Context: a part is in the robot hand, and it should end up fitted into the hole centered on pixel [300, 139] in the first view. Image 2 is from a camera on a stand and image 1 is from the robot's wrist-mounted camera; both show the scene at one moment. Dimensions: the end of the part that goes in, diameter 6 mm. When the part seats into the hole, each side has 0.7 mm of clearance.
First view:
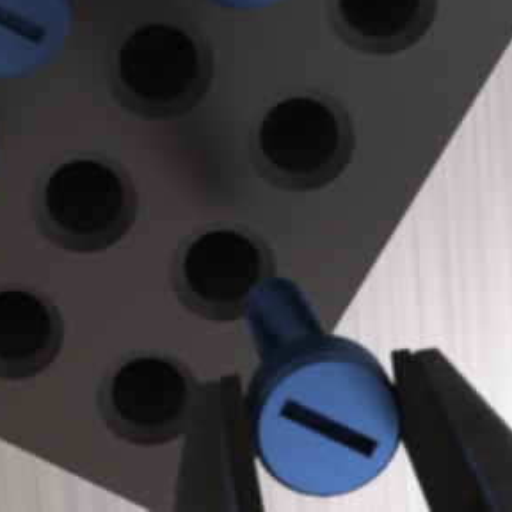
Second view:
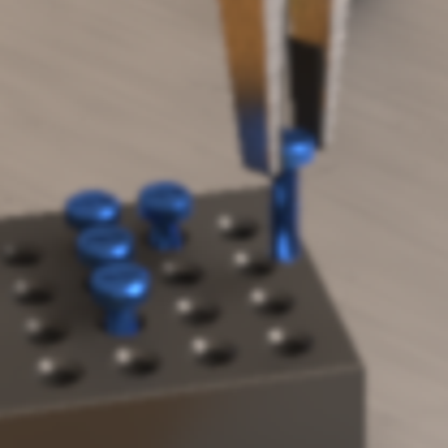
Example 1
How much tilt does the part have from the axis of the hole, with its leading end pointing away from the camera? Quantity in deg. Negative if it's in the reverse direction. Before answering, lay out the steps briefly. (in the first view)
Leading end at (274, 306)
20 mm back along its center line: (316, 399)
If it were straight, that would be at (296, 416)
The difference has a component of 11.4 px closer to the camera
At about 11.95 px/mm, that's 11.4 / 11.95 = 1.0 mm
Its rear end leans asin(1.0 / 20) = 3° that way, so its leading end points farther from the camera
Answer: 3
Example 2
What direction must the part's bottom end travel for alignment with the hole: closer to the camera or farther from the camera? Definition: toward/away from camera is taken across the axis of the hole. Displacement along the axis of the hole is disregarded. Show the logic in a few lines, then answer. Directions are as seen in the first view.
The first view: leading end at (274, 306), hole at (300, 139)
The second view: leading end at (284, 255), hole at (253, 265)
Let g be the gap along the axis, d the offset away from the first view's camera, and s the offset to the right in the first view
s ≈ -6.0 mm
In the first view it looks 13.5 mm out along the axis: 0.32 g + 0.94 d + 0.06 s = 13.5
In the second view it looks 1.9 mm out along the axis: 0.86 g - 0.29 d + 0.42 s = 1.9
Solving: g = 9.1 mm, d = 11.7 mm
Answer: closer
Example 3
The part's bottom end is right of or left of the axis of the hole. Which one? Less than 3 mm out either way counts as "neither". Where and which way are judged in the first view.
left
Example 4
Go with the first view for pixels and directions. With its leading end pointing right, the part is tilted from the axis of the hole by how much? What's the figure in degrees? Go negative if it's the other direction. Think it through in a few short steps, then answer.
Leading end at (274, 306)
20 mm back along its center line: (316, 399)
If it were straight, that would be at (296, 416)
The difference has a component of 23.1 px right
At about 13.13 px/mm, that's 23.1 / 13.13 = 1.8 mm
Its rear end leans asin(1.8 / 20) = 5° that way, so its leading end points left
Answer: -5
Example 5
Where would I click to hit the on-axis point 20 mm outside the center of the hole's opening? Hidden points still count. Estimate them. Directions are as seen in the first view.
(325, 216)
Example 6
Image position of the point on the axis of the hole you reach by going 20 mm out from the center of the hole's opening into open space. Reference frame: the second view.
(252, 178)
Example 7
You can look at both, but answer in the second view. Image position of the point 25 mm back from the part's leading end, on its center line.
(285, 138)
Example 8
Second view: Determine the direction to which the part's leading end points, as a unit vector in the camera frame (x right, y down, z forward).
[0.00, 0.95, 0.31]
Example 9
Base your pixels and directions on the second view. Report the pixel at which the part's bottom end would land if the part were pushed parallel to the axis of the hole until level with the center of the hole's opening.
(284, 294)
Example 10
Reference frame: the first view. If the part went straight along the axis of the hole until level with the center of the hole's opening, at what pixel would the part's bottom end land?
(267, 267)
